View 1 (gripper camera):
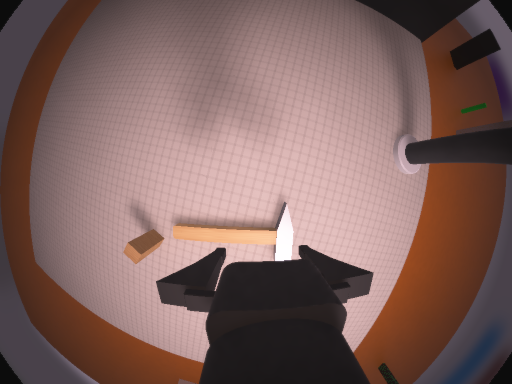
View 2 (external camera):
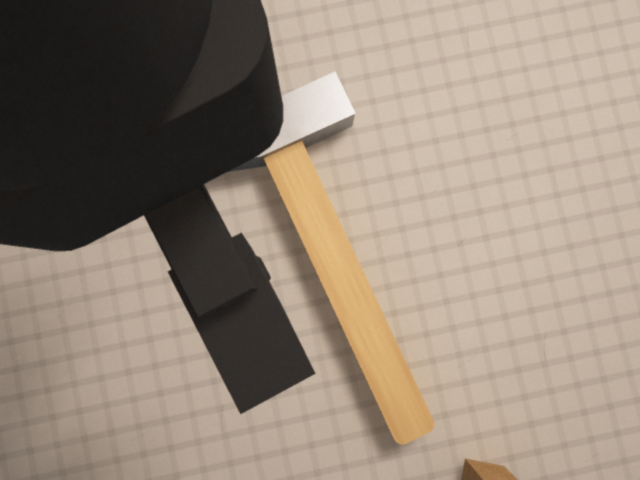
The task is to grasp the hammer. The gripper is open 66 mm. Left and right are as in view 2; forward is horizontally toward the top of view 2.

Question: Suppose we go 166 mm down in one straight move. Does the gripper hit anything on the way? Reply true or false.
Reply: true
